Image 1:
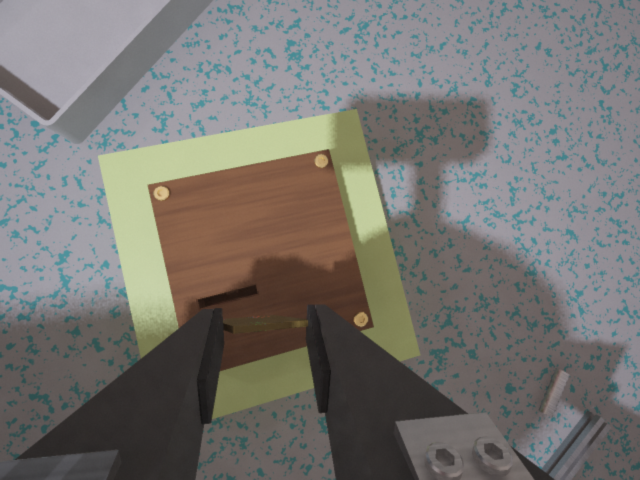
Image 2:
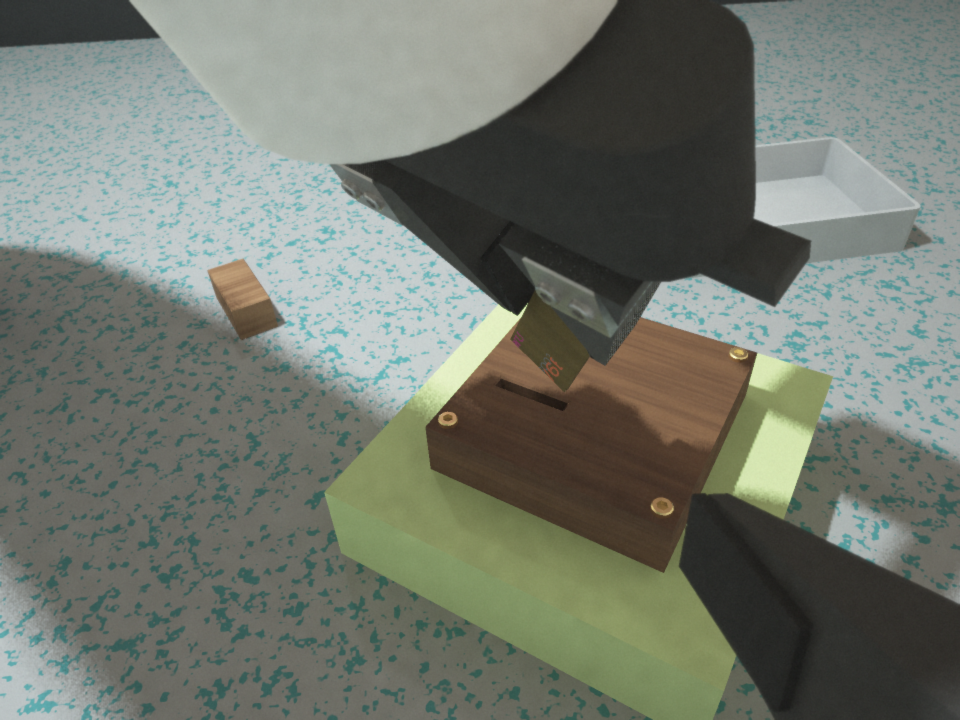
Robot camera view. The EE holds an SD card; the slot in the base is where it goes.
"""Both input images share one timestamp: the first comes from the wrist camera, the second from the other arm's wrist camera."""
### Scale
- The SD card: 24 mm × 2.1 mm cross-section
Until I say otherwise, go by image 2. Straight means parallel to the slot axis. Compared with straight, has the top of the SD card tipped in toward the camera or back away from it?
It has tipped 11 degrees in toward the camera.
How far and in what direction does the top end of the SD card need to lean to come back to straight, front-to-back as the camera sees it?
11° away from the camera
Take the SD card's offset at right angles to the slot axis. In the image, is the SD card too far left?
No
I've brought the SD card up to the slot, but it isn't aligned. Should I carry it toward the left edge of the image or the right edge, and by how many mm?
The left edge, 2 mm
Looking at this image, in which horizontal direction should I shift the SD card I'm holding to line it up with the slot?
To the left.
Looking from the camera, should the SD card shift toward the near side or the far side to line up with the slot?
Far side
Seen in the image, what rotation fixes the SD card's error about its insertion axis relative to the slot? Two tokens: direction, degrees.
anticlockwise 13
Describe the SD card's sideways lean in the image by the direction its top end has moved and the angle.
Right, 19°
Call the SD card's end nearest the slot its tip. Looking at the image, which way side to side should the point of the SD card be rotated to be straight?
Right
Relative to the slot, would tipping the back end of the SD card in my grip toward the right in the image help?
No
